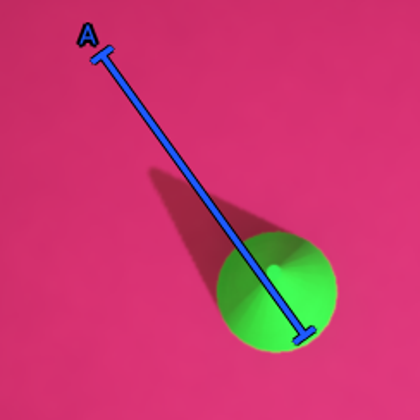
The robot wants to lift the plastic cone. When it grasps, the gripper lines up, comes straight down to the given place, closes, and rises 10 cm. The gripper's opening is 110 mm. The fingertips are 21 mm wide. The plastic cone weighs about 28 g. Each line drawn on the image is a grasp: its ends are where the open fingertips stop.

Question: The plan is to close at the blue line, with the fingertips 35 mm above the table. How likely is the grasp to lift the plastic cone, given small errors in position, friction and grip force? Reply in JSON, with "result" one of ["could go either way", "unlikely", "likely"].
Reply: {"result": "likely"}
